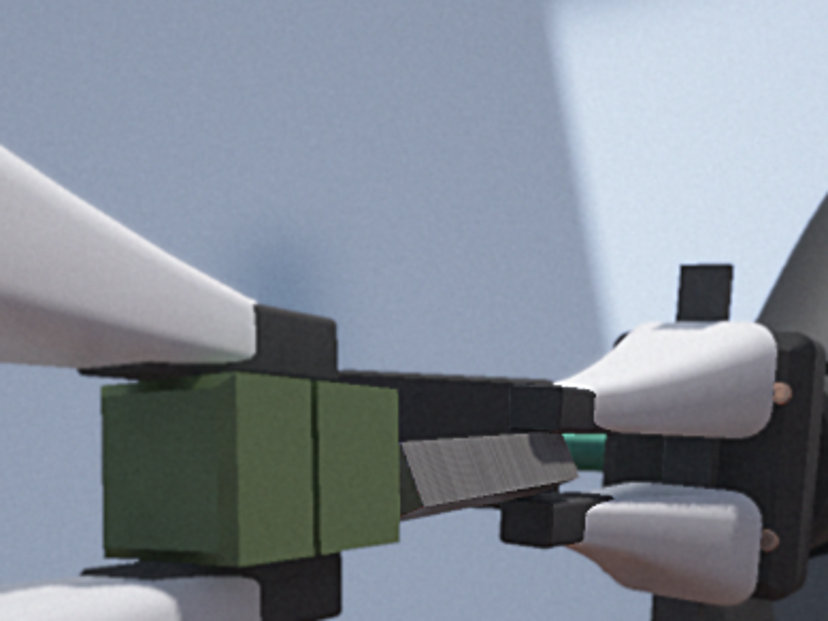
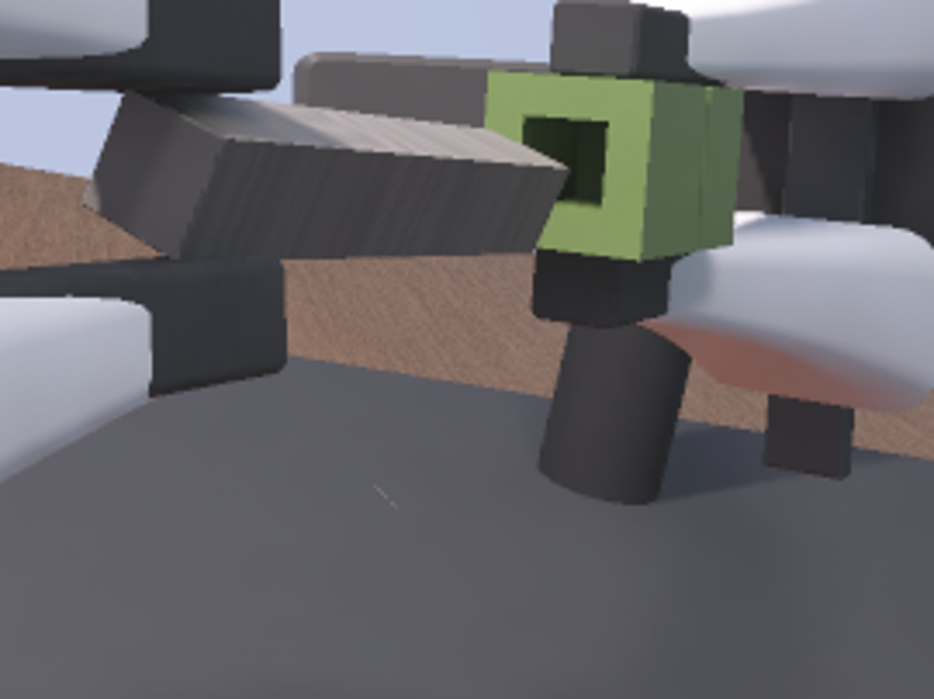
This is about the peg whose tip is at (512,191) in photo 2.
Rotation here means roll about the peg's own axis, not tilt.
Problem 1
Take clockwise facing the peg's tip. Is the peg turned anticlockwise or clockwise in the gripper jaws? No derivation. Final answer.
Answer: anticlockwise

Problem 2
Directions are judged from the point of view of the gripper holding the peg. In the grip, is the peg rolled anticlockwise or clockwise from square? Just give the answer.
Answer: clockwise

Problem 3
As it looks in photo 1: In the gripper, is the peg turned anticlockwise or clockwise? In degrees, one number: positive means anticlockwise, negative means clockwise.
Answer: +26

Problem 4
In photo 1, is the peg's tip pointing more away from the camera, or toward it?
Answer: toward

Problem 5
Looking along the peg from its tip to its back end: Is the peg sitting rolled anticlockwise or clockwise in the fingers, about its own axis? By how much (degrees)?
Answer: anticlockwise, 26°
